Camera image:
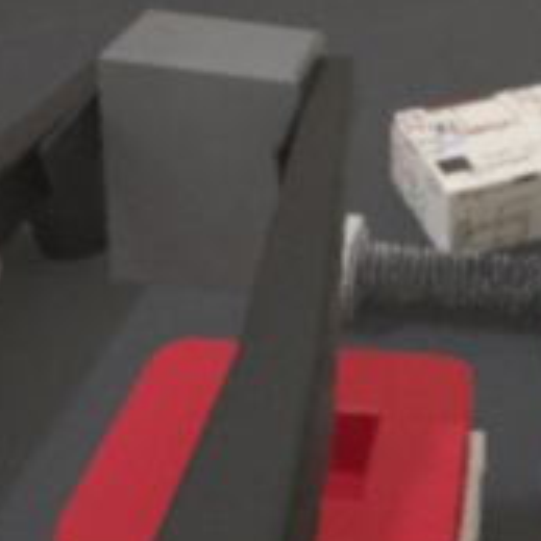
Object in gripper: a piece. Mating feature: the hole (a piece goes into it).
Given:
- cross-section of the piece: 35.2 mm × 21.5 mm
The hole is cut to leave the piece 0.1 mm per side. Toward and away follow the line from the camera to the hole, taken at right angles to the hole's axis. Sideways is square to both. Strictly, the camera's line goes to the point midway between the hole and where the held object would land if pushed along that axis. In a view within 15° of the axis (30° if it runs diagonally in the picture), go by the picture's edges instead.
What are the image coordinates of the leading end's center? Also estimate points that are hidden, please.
(219, 260)

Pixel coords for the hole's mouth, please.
(285, 445)

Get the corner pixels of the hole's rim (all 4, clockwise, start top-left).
(220, 400), (378, 411), (357, 495), (182, 484)

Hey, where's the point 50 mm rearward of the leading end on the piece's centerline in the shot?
(218, 46)

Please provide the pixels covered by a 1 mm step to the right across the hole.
5.0

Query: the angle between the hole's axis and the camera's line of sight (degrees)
42°

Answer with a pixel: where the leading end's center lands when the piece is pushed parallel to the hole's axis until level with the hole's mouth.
(232, 386)

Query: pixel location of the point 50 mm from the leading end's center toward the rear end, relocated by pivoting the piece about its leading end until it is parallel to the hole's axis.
(196, 47)

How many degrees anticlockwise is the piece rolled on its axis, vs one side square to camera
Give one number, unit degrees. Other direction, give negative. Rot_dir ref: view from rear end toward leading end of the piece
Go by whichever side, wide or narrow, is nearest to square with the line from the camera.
-18

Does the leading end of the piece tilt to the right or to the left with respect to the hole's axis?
Left

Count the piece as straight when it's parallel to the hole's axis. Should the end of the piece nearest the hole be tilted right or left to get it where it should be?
right

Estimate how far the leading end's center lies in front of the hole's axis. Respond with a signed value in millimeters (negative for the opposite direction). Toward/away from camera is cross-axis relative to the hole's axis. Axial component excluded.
-20.1

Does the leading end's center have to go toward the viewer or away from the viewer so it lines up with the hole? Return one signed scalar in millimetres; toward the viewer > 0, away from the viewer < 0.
+20.1

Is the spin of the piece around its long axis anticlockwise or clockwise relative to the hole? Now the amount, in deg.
Anticlockwise, 1°

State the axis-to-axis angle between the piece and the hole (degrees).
5°
